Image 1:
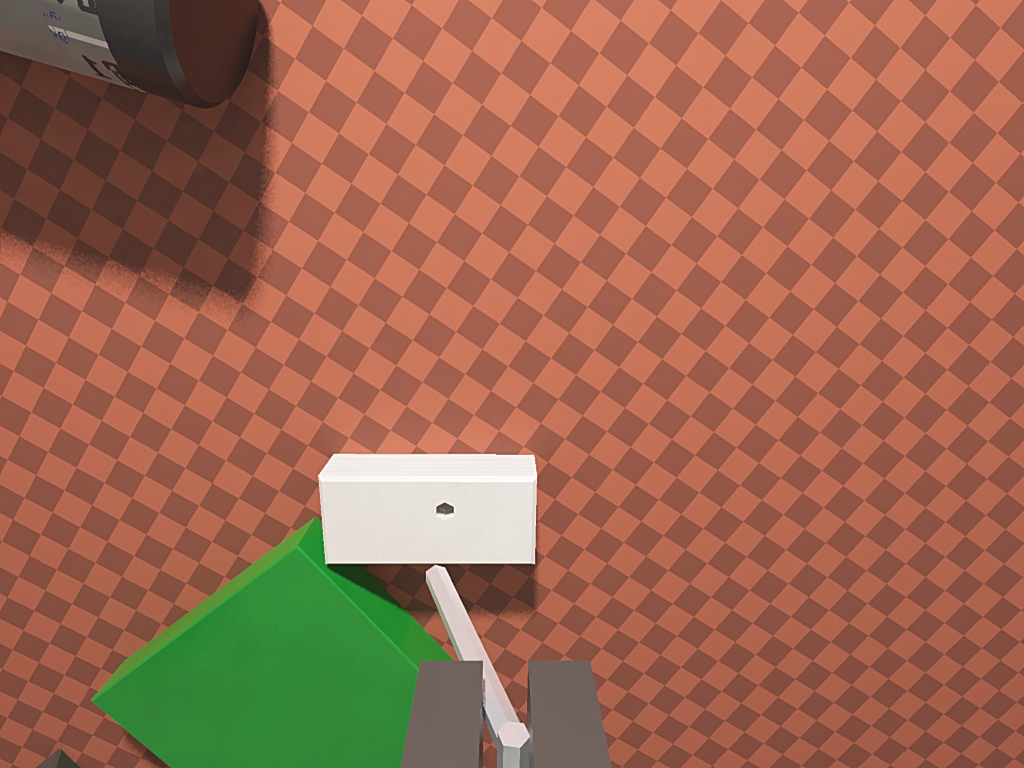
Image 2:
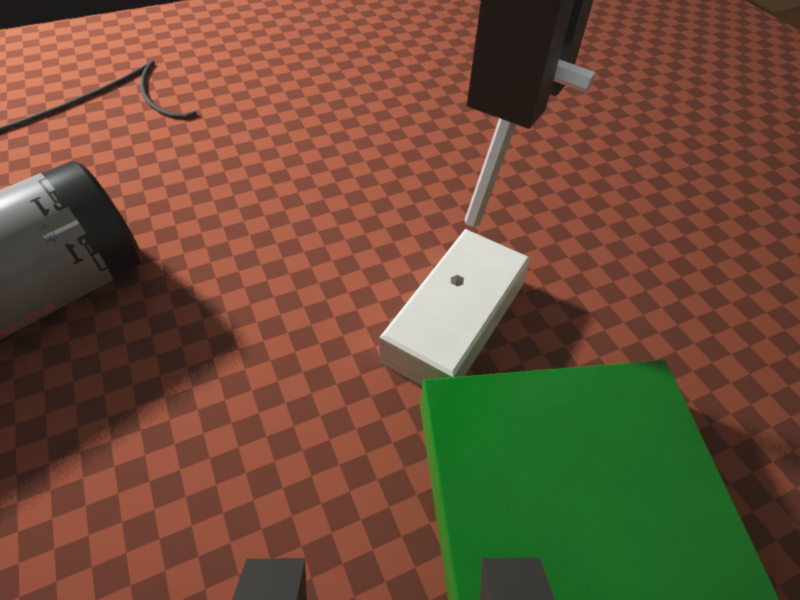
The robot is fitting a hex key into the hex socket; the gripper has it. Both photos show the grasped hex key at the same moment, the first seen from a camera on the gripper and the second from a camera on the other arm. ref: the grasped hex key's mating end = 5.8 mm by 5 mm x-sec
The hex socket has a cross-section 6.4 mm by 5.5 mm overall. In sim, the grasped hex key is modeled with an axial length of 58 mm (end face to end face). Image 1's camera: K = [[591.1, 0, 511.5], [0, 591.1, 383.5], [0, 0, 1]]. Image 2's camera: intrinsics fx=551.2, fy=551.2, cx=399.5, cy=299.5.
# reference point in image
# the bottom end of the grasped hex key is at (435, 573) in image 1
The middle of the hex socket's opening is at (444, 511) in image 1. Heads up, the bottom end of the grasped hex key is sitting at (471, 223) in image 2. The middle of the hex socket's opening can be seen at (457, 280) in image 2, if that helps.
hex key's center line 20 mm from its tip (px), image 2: (490, 170)
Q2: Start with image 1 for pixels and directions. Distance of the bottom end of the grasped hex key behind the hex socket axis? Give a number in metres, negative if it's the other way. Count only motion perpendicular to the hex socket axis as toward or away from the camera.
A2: 0.002
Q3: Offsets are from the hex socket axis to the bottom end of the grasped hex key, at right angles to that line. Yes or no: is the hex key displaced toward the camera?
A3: No
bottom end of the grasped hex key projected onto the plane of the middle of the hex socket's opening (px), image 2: (461, 281)
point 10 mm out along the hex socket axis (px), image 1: (441, 527)
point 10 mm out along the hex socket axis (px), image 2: (460, 263)
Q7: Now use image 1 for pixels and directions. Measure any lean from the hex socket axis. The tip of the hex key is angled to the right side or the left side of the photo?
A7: It is angled to the left side.
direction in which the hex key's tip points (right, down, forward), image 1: [-0.37, -0.28, 0.89]
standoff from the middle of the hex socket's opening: 0.031 m
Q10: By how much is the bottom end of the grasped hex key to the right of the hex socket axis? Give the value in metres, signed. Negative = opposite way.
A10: 0.001
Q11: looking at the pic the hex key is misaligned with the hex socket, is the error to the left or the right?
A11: to the right
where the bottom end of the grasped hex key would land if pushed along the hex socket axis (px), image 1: (446, 516)
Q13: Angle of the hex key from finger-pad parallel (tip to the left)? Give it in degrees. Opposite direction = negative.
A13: 21
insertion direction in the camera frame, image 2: [-0.03, 0.62, 0.79]
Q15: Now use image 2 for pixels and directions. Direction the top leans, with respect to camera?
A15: Away from the camera.
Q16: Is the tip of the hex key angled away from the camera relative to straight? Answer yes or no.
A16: no
